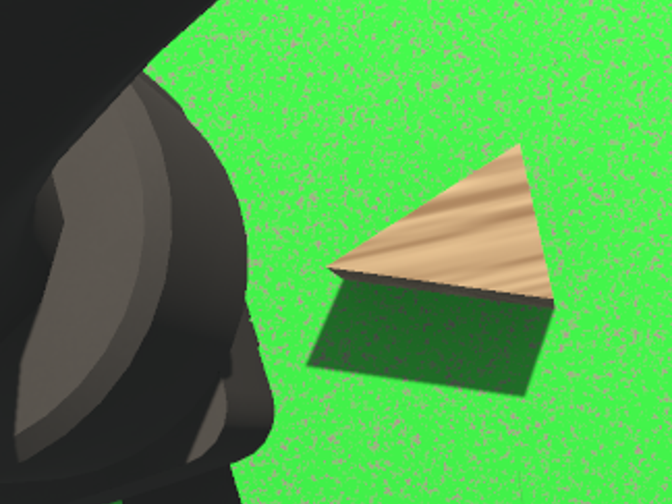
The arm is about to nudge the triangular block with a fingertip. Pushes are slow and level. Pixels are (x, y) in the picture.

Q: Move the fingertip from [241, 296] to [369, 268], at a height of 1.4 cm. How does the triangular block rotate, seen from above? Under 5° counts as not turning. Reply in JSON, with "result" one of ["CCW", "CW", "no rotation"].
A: {"result": "no rotation"}
